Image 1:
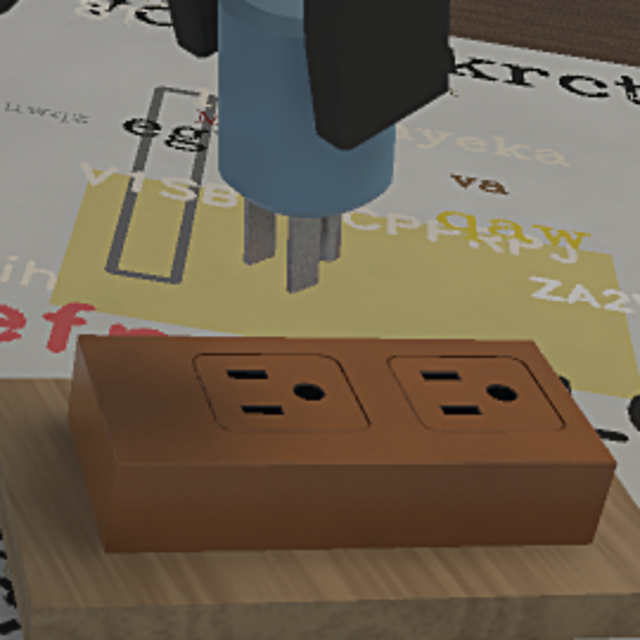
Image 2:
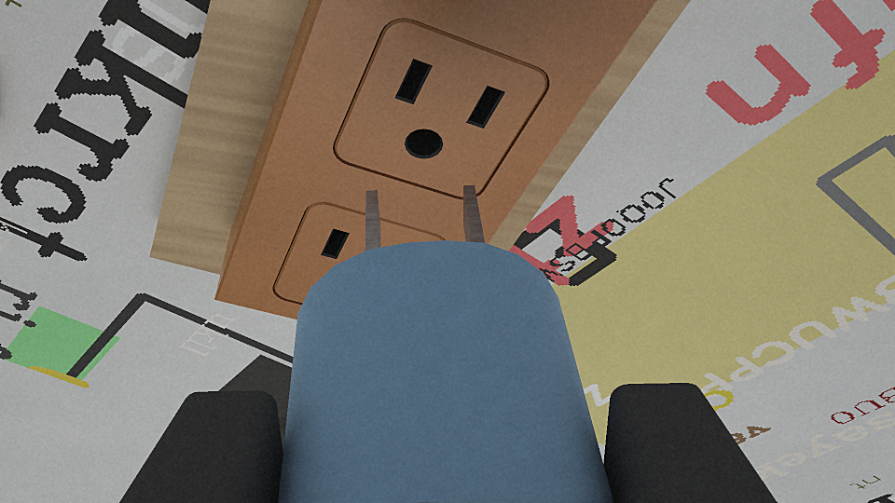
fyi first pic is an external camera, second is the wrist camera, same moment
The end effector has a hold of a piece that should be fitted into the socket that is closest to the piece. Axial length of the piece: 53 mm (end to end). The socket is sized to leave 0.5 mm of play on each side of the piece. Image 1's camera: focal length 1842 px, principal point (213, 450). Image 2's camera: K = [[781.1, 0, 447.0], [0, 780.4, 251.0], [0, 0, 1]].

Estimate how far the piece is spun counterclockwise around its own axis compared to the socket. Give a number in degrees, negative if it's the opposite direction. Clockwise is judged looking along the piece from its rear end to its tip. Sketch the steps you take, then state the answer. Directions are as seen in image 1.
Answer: Across its tip, its midline runs from (267, 279) to (336, 253)
Matched to the socket, that would run from (259, 271) to (345, 261)
So it's rolled about 24° counterclockwise
Final answer: 24

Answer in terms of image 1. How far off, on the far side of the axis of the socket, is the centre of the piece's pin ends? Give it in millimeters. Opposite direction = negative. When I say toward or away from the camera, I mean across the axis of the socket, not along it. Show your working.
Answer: Image 1: tip at (302, 266), socket at (280, 391)
Image 2: tip at (422, 235), socket at (437, 118)
Let g be the gap along the axis, d the offset away from image 1's camera, and s the offset to the right in image 1
s ≈ -0.3 mm
In image 1 it looks 23.5 mm out along the axis: 0.86 g + 0.51 d = 23.5
In image 2 it looks -2.3 mm across the axis (right is positive): 0.72 d - 0.69 s = -2.3
Solving: g = 29.4 mm, d = -3.5 mm
Final answer: -3.5

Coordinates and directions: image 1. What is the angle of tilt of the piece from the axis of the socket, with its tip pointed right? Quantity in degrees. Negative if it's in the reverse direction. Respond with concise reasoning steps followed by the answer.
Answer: Tip at (302, 266)
30 mm back along its center line: (307, 116)
If it were straight, that would be at (331, 115)
The difference has a component of 23.5 px left
At about 5.72 px/mm, that's 23.5 / 5.72 = 4.1 mm
Its rear end leans asin(4.1 / 30) = 8° that way, so its tip points right
Final answer: 8

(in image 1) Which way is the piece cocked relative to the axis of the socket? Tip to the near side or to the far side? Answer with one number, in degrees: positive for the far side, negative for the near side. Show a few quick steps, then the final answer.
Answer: If it were straight, the piece would be seen about 63° from end-on
It's seen about 60° from end-on
Its rear end leans 63 - 60 = 3° to the near side, so its tip points to the far side
Final answer: 3

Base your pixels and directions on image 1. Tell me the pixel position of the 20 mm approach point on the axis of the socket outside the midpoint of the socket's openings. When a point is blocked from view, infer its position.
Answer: (297, 302)

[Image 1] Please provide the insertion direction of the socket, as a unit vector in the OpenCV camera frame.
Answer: [-0.14, 0.83, 0.54]

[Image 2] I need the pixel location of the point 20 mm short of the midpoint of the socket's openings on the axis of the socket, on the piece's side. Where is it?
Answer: (438, 202)

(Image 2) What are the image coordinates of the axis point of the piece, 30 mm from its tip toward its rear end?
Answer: (436, 407)

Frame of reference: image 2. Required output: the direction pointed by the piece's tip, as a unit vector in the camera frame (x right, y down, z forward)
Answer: [-0.07, -0.63, 0.77]

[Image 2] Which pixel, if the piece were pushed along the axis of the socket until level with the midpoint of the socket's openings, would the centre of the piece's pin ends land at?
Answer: (423, 106)

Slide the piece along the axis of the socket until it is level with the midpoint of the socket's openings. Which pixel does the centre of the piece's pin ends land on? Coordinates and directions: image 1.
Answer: (277, 400)

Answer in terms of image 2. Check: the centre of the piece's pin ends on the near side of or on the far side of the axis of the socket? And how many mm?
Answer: Near side, 2.5 mm

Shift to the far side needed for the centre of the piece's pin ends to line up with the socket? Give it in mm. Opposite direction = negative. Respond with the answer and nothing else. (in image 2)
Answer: 2.5

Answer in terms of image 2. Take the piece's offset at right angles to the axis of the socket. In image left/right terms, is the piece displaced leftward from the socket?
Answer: Yes

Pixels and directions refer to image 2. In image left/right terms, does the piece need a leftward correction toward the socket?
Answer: No
